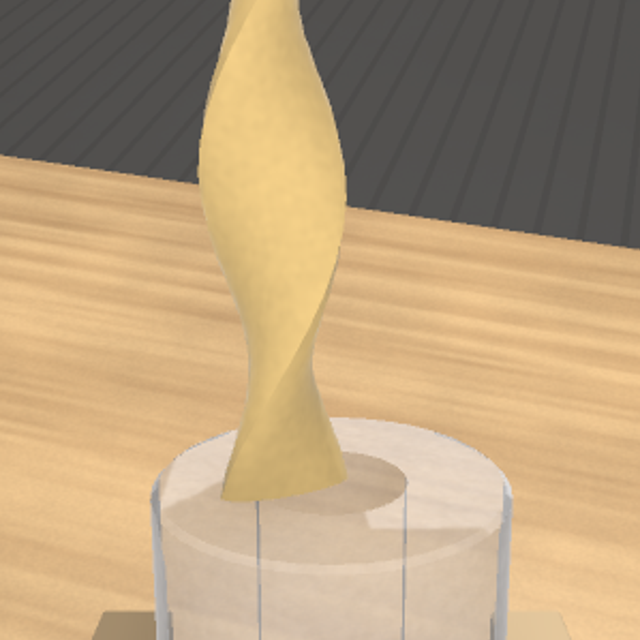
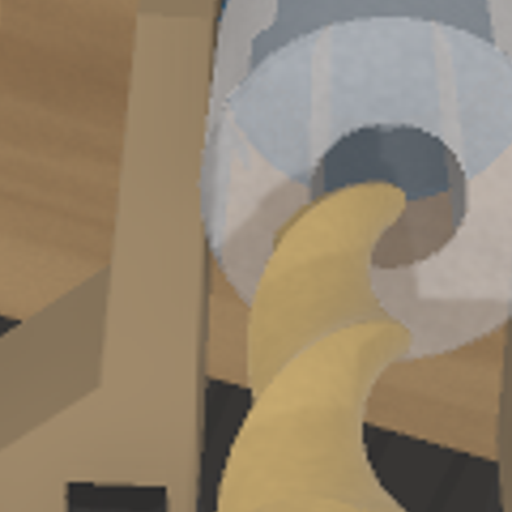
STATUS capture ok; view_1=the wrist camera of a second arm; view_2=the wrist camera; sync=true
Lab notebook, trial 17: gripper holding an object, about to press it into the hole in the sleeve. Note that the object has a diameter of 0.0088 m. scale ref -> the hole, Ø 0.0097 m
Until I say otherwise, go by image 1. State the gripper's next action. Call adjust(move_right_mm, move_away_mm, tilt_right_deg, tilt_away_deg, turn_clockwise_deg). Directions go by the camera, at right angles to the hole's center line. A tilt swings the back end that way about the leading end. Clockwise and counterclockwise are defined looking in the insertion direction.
adjust(2.9, 1.6, 2, -7, 0)
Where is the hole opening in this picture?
(331, 481)
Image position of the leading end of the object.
(285, 486)
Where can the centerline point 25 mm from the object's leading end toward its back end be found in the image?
(268, 79)
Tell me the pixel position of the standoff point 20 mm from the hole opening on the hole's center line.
(331, 170)
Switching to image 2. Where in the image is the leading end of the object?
(339, 221)
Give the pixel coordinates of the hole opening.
(388, 196)
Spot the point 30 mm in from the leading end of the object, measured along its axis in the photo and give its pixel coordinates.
(322, 424)
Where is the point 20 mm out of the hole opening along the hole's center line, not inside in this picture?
(395, 357)
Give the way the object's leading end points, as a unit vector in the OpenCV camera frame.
[0.04, -0.22, 0.97]
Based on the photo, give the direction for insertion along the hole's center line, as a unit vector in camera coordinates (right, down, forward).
[0.01, -0.34, 0.94]
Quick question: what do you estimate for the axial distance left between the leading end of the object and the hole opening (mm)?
0 mm
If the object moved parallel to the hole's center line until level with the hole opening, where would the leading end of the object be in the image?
(339, 219)
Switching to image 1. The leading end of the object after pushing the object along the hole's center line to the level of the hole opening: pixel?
(285, 492)
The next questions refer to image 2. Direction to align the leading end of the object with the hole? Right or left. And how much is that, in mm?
Right, 3 mm
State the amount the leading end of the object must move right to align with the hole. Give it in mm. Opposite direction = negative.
3
